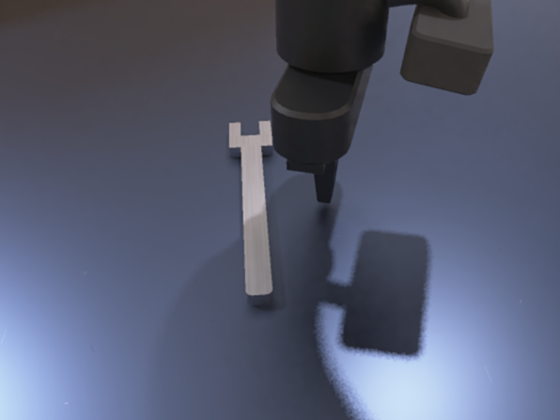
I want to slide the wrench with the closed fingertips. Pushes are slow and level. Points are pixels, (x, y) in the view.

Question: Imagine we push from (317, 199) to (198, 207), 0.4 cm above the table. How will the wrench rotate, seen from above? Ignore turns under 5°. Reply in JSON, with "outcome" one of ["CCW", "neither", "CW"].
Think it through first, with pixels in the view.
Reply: In the view, it goes mostly left.
The center of mass is at (253, 189).
The push's line passes below the center of mass.
Pushing left, below the center of mass, turns it clockwise.
Answer: {"outcome": "CW"}
